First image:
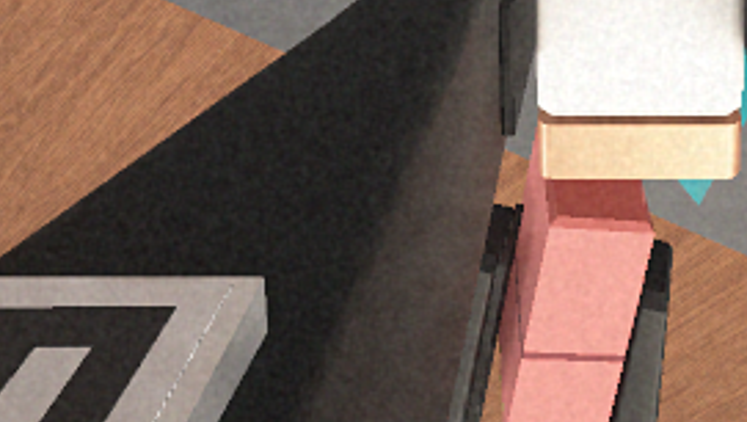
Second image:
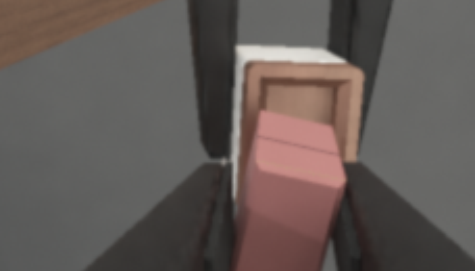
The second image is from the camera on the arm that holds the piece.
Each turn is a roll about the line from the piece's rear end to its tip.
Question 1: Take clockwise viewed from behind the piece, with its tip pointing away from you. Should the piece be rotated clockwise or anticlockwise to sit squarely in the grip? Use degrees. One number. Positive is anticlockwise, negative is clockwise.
14
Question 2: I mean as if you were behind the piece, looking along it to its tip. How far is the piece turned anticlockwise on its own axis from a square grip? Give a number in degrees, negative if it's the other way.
-14
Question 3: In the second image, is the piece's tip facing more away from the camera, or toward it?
Away
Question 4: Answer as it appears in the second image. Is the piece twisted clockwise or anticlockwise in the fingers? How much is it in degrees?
14 degrees clockwise
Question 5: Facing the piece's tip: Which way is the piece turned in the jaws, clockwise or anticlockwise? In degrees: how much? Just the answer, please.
14 degrees anticlockwise
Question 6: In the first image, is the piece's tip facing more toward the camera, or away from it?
Toward
